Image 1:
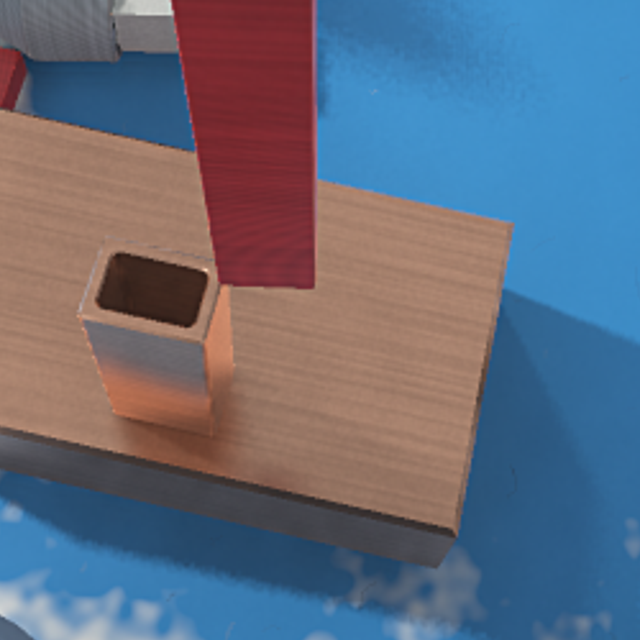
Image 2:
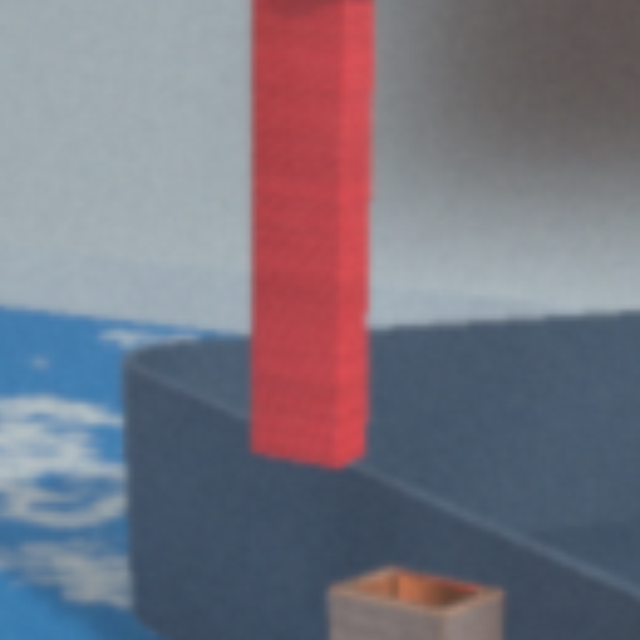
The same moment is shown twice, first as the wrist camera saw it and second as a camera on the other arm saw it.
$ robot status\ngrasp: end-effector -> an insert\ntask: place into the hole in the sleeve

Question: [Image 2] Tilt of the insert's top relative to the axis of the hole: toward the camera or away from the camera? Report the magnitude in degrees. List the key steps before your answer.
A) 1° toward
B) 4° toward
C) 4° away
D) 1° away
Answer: If it were straight, the insert would be seen about 78° from end-on
It's seen about 74° from end-on
Its top leans 78 - 74 = 4° toward the camera, so its tip points away from the camera
=> B

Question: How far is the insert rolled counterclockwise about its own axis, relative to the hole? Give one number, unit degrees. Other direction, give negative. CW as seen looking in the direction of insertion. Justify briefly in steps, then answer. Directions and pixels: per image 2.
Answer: Across its tip, its midline runs from (265, 444) to (352, 460)
Matched to the hole, that would run from (270, 442) to (347, 462)
So it's rolled about 10° counterclockwise
=> 10

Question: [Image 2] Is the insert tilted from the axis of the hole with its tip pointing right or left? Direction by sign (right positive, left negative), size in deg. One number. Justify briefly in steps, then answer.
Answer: Tip at (308, 452)
30 mm back along its center line: (311, 159)
If it were straight, that would be at (305, 156)
The difference has a component of 7.1 px right
At about 10.03 px/mm, that's 7.1 / 10.03 = 0.7 mm
Its top leans asin(0.7 / 30) = 1° that way, so its tip points left
=> -1

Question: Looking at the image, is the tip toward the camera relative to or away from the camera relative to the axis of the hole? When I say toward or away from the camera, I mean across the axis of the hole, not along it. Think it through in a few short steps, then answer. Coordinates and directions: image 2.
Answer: Image 2: tip at (308, 452), hole at (416, 588)
Image 1: tip at (268, 262), hole at (153, 288)
Let g be the gap along the axis, d the offset away from image 2's camera, and s the offset to the right in image 2
s ≈ -11.3 mm
In image 2 it looks 14.1 mm out along the axis: 0.96 g + 0.27 d + 0.01 s = 14.1
In image 1 it looks 0.5 mm out along the axis: 0.45 g - 0.88 d - 0.18 s = 0.5
Solving: g = 12.5 mm, d = 8.1 mm
=> Away

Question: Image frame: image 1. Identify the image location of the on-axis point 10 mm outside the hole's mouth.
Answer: (145, 248)

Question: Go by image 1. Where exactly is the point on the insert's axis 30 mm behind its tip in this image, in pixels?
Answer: (253, 86)

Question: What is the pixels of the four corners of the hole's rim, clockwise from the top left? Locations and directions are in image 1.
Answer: (114, 249), (210, 271), (193, 328), (94, 305)

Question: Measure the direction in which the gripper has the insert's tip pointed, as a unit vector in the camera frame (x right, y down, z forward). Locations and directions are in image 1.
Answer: [-0.03, 0.42, 0.91]

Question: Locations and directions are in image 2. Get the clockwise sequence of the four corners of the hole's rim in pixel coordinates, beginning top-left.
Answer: (348, 586), (393, 571), (483, 590), (440, 606)

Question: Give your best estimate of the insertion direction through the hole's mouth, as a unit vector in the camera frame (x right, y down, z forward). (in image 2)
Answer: [-0.03, 0.92, 0.38]

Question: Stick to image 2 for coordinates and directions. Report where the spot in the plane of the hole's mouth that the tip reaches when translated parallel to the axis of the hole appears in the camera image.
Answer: (309, 567)

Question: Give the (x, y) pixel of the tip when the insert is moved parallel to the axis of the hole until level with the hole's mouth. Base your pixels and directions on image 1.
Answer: (268, 310)

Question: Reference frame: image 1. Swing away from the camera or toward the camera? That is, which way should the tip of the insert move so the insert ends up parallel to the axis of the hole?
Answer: Away
